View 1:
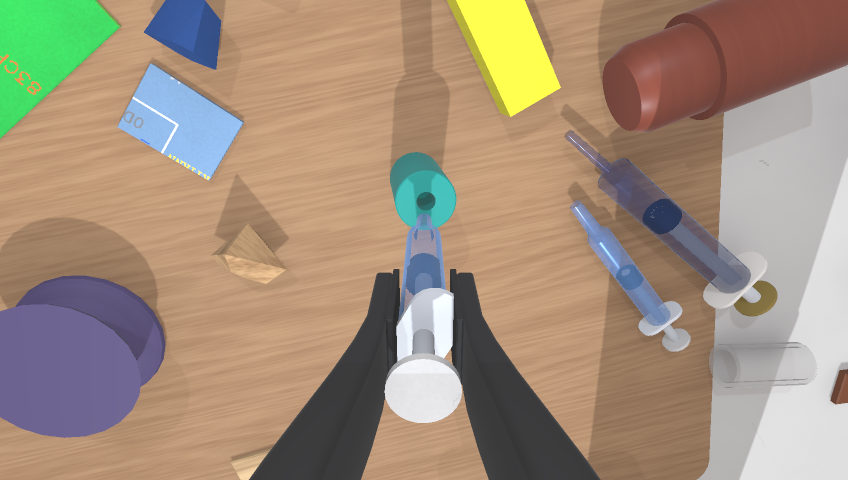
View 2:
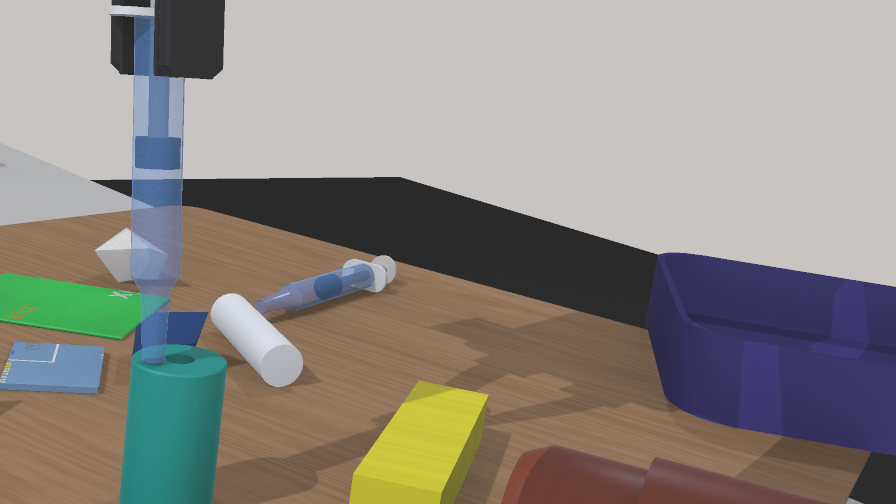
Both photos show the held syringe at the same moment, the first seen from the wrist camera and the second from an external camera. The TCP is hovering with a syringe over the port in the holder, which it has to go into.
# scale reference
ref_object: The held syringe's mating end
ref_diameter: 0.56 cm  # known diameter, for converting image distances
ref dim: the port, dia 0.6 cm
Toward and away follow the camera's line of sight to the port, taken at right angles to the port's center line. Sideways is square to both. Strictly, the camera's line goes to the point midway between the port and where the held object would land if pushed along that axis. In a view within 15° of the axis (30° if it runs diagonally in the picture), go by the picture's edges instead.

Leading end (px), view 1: (424, 220)
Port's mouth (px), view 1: (426, 201)
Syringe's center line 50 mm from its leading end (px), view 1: (423, 291)
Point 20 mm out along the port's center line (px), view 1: (435, 221)
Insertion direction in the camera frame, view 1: [-0.12, -0.36, 0.93]
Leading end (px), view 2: (153, 360)
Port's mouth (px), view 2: (180, 359)
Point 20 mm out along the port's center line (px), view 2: (189, 264)
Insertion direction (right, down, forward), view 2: [-0.14, 0.97, 0.21]
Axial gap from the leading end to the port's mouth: 0 mm
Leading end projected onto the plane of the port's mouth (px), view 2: (153, 362)
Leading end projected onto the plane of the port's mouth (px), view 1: (423, 219)
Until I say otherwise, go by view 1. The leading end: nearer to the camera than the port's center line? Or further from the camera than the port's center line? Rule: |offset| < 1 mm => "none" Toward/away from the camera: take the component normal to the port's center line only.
Further
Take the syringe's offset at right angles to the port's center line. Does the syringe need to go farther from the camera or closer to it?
Closer to the camera, by 5 mm.
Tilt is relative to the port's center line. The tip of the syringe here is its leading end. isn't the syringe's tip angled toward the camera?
no
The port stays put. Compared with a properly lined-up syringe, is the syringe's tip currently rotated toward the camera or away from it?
The tip is rotated 3° away from the camera.
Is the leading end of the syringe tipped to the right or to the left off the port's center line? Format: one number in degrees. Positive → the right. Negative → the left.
6
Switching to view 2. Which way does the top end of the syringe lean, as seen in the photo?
Left
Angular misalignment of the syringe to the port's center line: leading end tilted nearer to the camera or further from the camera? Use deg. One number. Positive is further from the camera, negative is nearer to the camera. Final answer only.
-6
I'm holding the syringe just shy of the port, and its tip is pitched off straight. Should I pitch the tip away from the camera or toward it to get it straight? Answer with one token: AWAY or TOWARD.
AWAY
